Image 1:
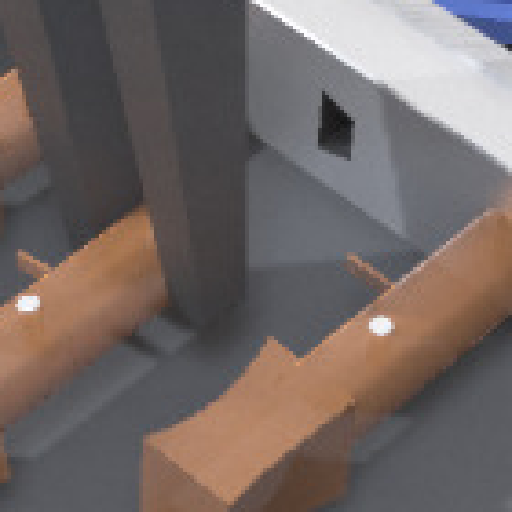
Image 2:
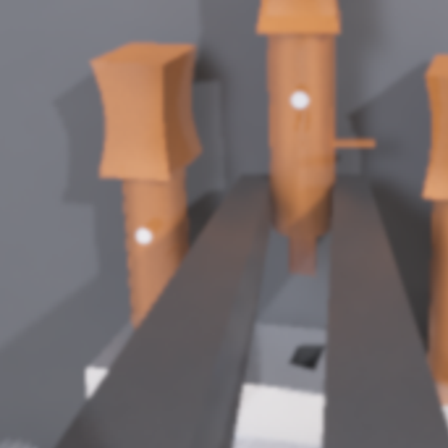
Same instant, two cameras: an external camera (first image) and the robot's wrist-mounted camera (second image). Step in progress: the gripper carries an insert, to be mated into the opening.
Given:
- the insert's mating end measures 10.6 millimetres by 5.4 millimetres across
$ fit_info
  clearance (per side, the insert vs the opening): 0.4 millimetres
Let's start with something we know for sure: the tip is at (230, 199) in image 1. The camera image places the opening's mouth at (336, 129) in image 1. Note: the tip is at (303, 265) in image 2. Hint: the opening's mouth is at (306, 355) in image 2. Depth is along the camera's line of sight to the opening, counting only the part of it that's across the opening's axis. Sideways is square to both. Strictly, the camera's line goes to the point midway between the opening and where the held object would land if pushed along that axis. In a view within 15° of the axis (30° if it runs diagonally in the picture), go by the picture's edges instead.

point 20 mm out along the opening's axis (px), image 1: (239, 201)
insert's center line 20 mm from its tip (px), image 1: (128, 275)
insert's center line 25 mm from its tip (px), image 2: (302, 150)
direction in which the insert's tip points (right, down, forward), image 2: [0.00, 0.96, 0.28]
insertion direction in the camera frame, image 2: [0.00, 0.96, 0.28]
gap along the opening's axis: 21.9 mm
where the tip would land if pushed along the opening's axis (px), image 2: (305, 360)
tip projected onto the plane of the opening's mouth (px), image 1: (336, 120)
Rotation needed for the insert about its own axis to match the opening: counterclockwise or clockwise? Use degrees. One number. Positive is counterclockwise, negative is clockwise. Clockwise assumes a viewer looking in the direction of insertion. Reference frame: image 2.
-11
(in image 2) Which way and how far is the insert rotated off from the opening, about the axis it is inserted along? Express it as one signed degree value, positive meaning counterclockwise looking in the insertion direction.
+11°
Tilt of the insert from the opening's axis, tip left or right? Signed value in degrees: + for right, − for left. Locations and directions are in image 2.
0
